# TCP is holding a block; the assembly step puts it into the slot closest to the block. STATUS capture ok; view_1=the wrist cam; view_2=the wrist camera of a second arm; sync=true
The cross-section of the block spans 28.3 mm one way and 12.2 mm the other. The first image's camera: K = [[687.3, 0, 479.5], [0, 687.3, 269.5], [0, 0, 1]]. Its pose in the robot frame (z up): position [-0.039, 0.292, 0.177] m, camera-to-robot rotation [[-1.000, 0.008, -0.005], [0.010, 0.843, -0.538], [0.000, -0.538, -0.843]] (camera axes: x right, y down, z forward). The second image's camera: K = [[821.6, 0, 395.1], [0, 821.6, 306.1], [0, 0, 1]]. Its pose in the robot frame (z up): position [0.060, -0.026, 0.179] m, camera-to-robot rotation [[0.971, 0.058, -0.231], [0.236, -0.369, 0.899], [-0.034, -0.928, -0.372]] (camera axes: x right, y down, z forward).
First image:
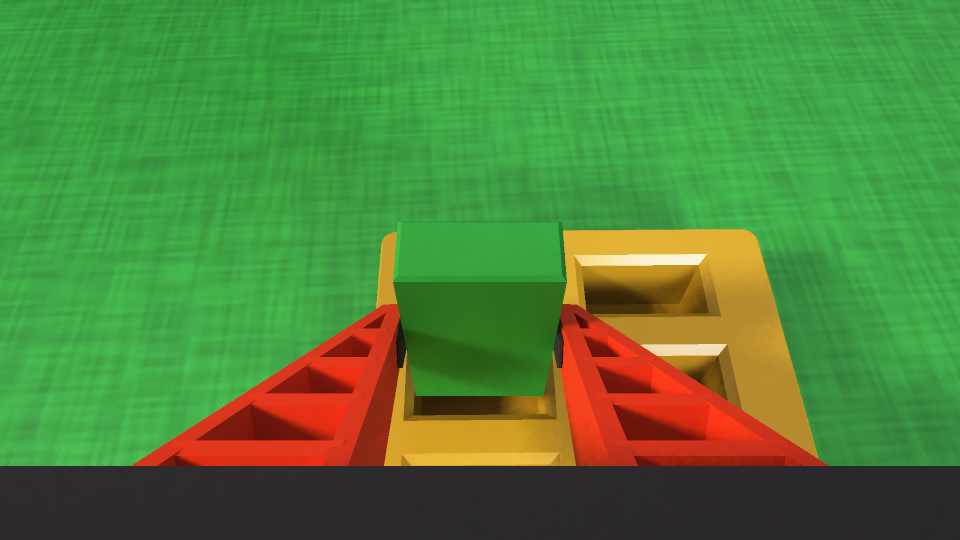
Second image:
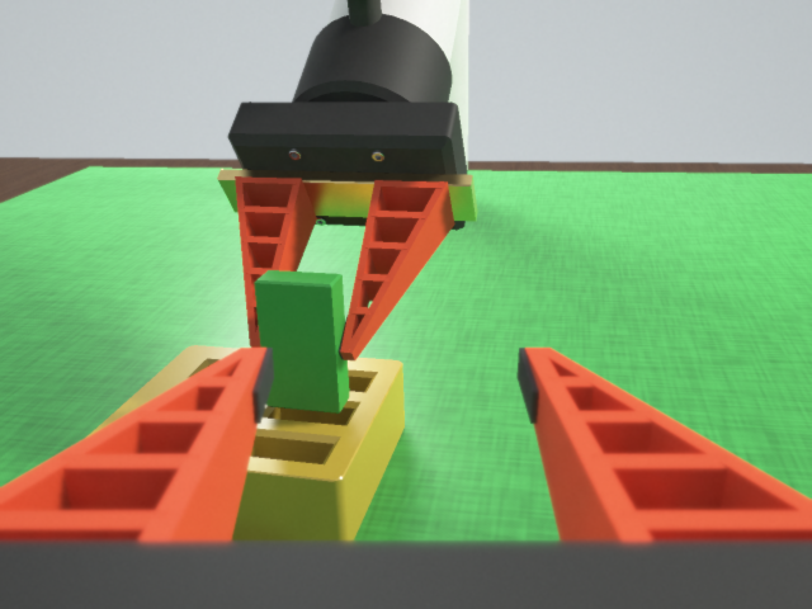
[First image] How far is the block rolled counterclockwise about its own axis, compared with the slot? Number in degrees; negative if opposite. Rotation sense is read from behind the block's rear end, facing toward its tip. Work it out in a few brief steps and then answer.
Across its tip, its midline runs from [421, 372] to [538, 372]
Matched to the slot, that would run from [421, 372] to [538, 371]
So it's rolled about 1° clockwise
Answer: -1
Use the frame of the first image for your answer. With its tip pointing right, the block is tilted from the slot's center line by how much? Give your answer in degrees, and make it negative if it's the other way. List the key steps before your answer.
Tip at [480, 372]
30 mm back along its center line: [480, 307]
If it were straight, that would be at [480, 307]
The difference has a component of 0.0 px left
At about 5.25 px/mm, that's 0.0 / 5.25 = 0.0 mm
Its rear end leans asin(0.0 / 30) = 0° that way
Answer: 0
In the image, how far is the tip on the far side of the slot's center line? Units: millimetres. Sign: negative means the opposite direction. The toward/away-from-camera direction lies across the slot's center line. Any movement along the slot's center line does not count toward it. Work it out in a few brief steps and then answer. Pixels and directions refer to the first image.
The first image: tip at [480, 372], slot at [479, 382]
The second image: tip at [308, 403], slot at [310, 409]
Let g be the gap along the axis, d the offset away from the first image's camera, and s the offset to the right in the first image
s ≈ 0.0 mm
In the first image it looks 2.2 mm out along the axis: 0.4 g + 0.92 d = 2.2
In the second image it looks 2.4 mm out along the axis: 0.88 g - 0.44 d + 0.18 s = 2.4
Solving: g = 3.2 mm, d = 1.0 mm
Answer: 1.0
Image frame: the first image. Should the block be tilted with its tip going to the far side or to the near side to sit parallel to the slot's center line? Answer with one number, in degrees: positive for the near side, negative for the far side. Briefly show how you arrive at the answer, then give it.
If it were straight, the block would be seen about 24° from end-on
It's seen about 24° from end-on
Its rear end leans 24 - 24 = 0°
Answer: 0
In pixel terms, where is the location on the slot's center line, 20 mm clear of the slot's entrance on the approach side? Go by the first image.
[479, 343]
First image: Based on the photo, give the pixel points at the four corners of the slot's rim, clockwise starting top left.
[415, 354], [543, 353], [547, 410], [412, 412]
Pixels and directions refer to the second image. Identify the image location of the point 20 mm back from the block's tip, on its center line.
[304, 354]
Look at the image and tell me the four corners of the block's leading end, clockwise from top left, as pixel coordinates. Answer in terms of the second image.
[280, 393], [347, 399], [338, 413], [269, 406]
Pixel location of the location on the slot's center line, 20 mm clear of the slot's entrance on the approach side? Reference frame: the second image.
[306, 361]
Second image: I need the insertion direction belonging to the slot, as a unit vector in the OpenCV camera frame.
[0.03, 0.93, 0.37]
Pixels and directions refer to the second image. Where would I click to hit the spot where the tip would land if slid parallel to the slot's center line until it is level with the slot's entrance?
[309, 410]
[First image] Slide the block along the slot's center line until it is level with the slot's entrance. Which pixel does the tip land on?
[480, 377]
